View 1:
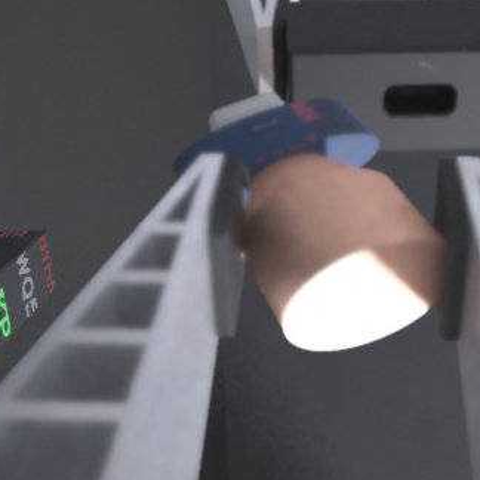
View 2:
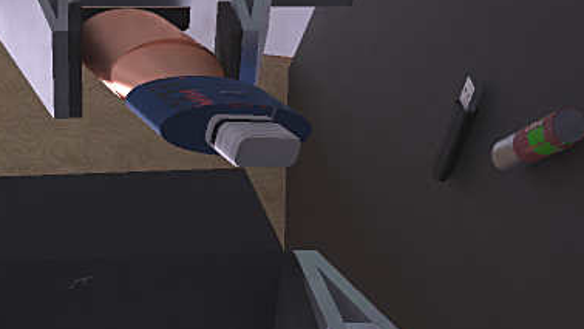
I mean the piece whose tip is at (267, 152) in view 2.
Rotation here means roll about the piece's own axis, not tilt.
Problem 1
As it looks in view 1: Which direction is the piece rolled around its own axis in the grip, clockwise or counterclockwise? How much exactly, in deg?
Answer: 11.4 degrees counterclockwise

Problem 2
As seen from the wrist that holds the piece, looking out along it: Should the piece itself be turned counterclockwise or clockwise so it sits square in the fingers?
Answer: Clockwise
